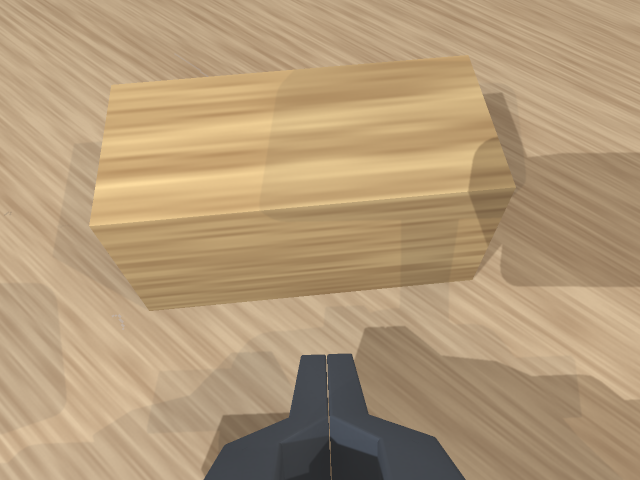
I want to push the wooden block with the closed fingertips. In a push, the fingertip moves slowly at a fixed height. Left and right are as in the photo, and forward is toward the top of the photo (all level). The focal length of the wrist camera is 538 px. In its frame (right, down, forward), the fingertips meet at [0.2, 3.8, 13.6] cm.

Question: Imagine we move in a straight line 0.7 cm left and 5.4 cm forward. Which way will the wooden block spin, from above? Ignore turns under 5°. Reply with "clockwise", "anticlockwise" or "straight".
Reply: straight

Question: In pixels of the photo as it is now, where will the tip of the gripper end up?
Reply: [303, 214]

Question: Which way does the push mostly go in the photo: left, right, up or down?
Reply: up

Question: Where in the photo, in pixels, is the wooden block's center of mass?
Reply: [302, 188]
